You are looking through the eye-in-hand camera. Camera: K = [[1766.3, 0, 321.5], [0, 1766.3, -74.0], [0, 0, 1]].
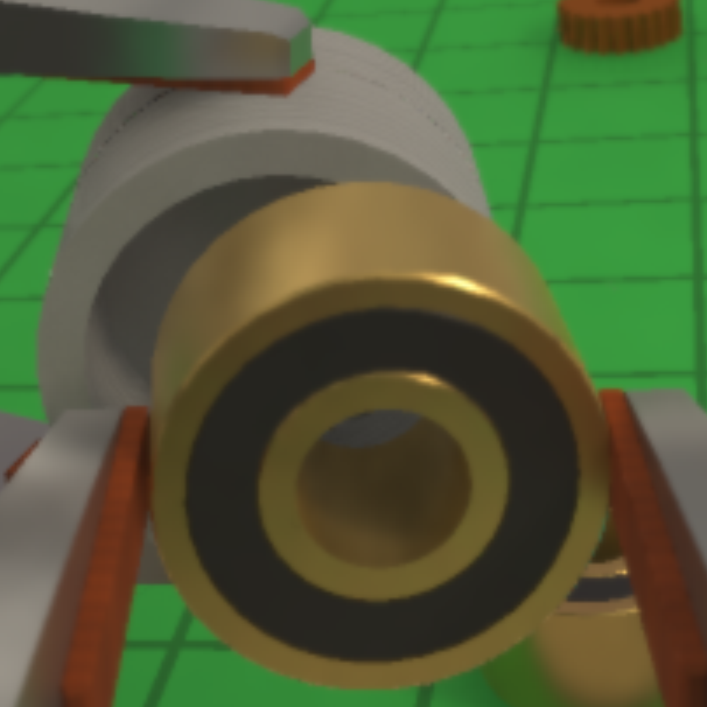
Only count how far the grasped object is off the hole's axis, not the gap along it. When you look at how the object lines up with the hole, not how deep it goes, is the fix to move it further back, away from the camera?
Yes

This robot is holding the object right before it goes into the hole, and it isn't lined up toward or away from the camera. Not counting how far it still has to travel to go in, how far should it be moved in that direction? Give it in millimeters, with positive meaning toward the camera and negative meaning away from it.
-4.0 mm

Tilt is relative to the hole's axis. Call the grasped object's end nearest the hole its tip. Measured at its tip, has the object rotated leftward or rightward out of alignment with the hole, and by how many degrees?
Leftward, 3°

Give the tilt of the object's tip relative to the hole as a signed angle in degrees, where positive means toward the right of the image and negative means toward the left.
-3°

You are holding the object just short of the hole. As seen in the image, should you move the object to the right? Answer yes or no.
No
